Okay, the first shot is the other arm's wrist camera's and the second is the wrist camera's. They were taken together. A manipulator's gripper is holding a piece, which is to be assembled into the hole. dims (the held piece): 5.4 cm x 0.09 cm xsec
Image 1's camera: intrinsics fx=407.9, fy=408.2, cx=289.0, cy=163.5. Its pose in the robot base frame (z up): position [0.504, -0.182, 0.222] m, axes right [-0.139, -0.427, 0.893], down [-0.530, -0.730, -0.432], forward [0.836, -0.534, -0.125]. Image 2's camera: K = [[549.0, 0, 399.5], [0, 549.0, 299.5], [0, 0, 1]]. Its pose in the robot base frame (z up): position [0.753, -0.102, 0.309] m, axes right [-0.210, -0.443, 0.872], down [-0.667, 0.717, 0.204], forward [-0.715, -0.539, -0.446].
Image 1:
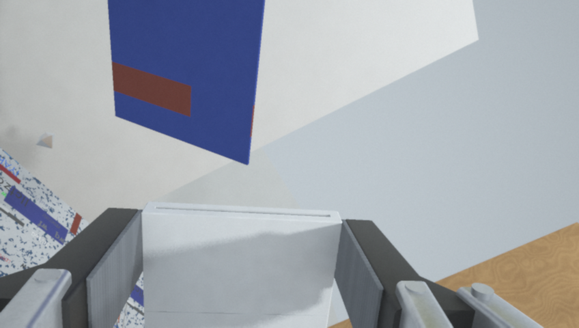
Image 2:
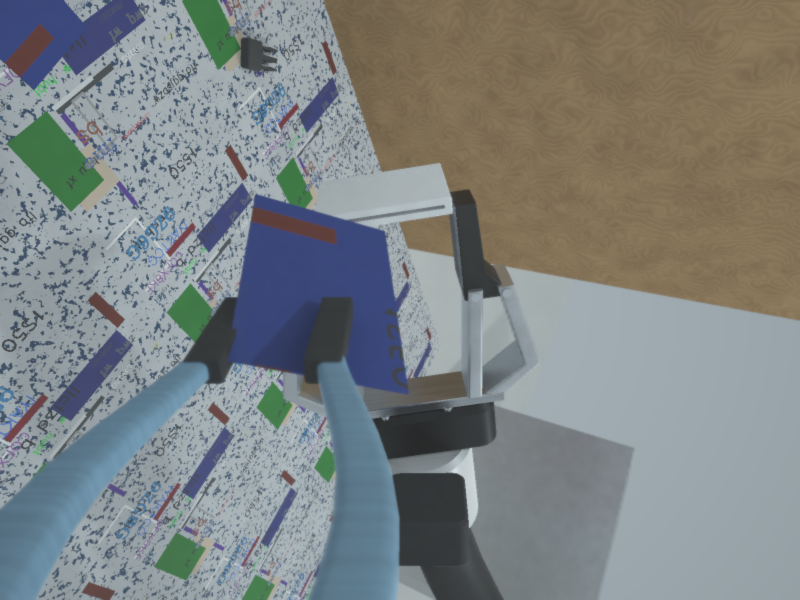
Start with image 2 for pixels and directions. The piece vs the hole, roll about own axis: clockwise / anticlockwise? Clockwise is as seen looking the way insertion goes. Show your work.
Across its leading end, its midline runs from (258, 195) to (381, 230)
Matched to the hole, that would run from (259, 224) to (385, 203)
So it's rolled about 30° clockwise
=> Clockwise
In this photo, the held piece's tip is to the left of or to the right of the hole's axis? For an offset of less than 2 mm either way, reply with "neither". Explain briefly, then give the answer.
Leading end at (322, 213), hole at (383, 216)
Gap along the axis ≈ 18.2 mm
Pushed straight in, it lands at (325, 195)
Its miss has a component of 58.7 px to the left
Scale that way ≈ 2.3 px/mm
Offset = 58.7 / 2.3 = 25.5 mm
=> Left
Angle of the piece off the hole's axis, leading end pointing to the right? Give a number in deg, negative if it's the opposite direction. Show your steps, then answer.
Leading end at (322, 213)
50 mm back along its center line: (322, 295)
If it were straight, that would be at (312, 278)
The difference has a component of 9.8 px to the right
At about 3.05 px/mm, that's 9.8 / 3.05 = 3.2 mm
Its rear end leans asin(3.2 / 50) = 4° that way, so its leading end points to the left
=> -4
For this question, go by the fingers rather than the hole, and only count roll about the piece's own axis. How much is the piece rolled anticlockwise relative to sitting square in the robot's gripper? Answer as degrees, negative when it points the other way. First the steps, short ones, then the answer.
Across its leading end, its midline runs from (258, 195) to (381, 230)
Square in the fingers, that would run from (257, 217) to (385, 210)
So it's rolled about 23° clockwise
=> -23
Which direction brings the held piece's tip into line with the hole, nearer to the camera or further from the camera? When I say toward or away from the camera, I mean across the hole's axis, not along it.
Further
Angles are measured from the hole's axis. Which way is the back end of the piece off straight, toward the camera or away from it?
Away from the camera, by 8°.
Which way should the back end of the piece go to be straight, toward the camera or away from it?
Toward the camera, by 8°.
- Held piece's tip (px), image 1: (177, 139)
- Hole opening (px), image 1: (244, 211)
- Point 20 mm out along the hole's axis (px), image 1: (248, 150)
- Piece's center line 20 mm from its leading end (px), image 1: (178, 79)
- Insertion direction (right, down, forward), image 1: [-0.09, 0.94, 0.32]
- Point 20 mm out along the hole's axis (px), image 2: (384, 236)
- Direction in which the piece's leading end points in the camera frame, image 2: [-0.10, -0.66, 0.74]
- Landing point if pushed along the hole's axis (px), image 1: (177, 190)
